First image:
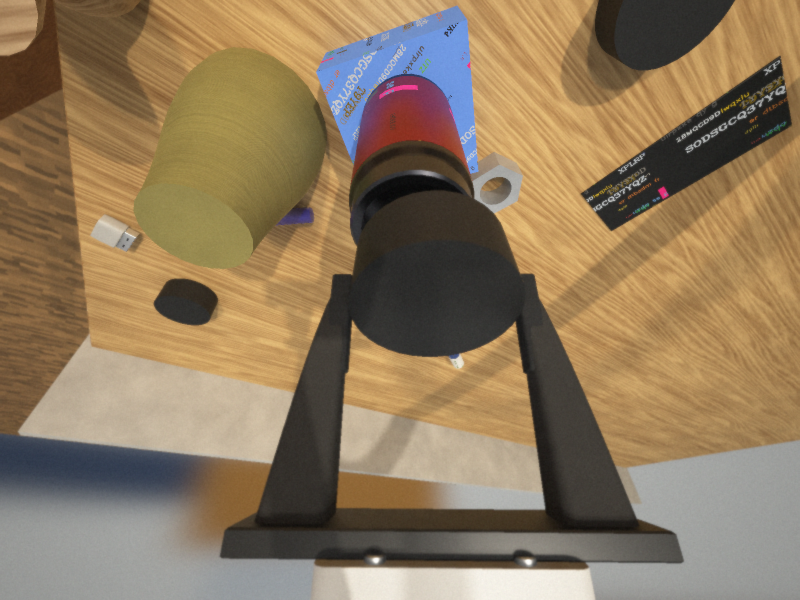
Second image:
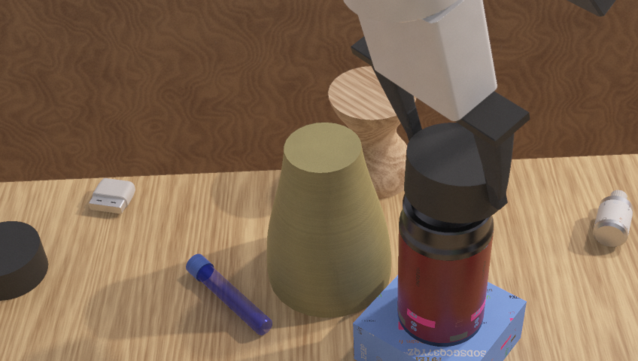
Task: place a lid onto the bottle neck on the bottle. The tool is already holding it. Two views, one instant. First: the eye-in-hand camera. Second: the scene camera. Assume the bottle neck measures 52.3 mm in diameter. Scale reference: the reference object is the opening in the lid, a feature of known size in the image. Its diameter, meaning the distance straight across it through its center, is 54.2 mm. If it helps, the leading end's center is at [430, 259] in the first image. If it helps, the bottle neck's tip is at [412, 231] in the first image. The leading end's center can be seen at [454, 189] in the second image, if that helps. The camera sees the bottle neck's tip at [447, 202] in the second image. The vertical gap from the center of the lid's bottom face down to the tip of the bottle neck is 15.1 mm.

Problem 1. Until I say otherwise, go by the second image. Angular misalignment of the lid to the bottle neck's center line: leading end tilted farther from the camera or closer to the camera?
Closer
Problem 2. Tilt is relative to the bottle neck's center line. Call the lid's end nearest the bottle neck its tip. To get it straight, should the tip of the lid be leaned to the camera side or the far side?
Lean it 3.5° to the far side.
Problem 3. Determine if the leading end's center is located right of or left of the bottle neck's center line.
Right
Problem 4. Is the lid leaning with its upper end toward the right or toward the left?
Its upper end is leaning toward the right.
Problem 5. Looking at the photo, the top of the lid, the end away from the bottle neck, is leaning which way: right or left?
right
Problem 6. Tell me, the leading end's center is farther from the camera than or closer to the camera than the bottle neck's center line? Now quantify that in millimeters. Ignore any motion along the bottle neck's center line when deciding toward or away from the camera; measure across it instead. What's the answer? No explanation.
Closer, 5.5 mm
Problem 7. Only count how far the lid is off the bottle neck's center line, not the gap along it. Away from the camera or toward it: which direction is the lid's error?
Toward the camera.
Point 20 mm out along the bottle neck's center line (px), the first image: [414, 265]
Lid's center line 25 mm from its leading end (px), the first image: [434, 307]
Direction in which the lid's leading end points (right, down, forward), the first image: [0.01, -0.74, 0.68]
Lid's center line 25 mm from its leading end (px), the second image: [458, 155]
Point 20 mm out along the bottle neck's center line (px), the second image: [449, 176]
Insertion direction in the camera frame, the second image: [0.05, 0.74, 0.67]
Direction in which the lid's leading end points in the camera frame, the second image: [0.01, 0.78, 0.63]
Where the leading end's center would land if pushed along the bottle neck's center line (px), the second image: [453, 209]
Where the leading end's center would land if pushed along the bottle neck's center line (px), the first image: [427, 233]
